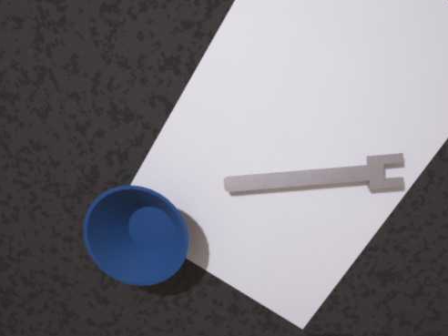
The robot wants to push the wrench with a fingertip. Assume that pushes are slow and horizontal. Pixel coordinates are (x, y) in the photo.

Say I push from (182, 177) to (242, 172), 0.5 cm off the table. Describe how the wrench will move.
It slides along with almost no turn.
